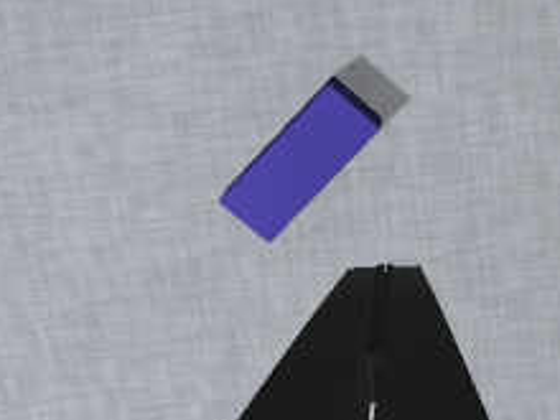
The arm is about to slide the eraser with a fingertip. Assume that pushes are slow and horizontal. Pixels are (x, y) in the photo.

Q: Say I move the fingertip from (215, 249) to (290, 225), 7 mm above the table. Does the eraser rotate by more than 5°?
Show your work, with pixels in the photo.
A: In the photo, it goes mostly right.
The center of mass is at (301, 159).
The push's line passes below the center of mass.
Pushing right, below the center of mass, turns it counterclockwise.
Answer: Yes
